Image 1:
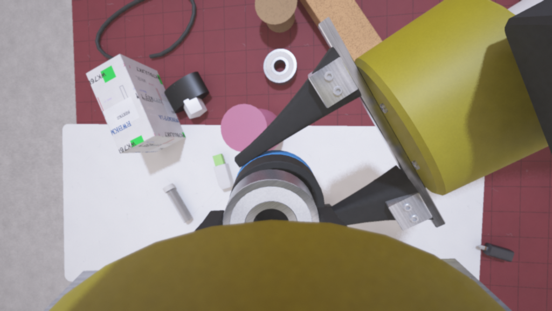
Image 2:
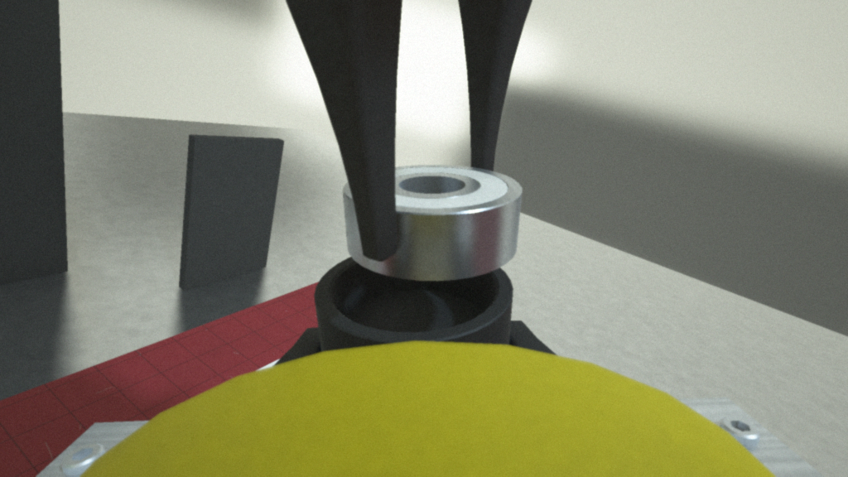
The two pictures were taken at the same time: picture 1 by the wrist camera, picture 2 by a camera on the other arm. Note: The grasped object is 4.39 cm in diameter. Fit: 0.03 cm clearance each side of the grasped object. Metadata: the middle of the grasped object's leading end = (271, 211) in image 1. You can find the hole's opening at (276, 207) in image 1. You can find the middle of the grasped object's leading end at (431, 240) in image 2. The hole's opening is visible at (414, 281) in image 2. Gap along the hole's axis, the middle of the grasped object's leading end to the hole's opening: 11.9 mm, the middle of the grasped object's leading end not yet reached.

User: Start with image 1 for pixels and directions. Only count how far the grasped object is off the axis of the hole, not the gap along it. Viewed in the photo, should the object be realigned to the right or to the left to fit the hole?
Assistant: Right
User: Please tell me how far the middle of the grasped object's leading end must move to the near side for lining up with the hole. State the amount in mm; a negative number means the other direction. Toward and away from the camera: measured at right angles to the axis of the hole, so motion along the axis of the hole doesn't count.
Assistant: -4
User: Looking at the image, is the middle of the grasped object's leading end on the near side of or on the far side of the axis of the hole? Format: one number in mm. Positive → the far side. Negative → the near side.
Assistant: -4
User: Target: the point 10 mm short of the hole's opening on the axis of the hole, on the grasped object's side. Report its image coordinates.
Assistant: (277, 216)
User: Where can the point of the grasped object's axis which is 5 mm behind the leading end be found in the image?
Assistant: (271, 215)
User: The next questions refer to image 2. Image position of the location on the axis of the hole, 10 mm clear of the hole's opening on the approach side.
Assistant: (413, 248)
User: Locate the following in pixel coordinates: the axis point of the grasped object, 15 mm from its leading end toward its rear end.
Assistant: (432, 185)
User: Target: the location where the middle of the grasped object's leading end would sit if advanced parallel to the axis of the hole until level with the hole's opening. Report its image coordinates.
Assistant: (432, 280)
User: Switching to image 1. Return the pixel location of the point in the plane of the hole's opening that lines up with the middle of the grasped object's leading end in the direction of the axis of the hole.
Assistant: (270, 201)
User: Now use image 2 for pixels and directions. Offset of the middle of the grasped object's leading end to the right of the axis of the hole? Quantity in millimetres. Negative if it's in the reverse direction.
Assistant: 5
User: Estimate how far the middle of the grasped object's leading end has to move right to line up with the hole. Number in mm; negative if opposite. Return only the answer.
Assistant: -5
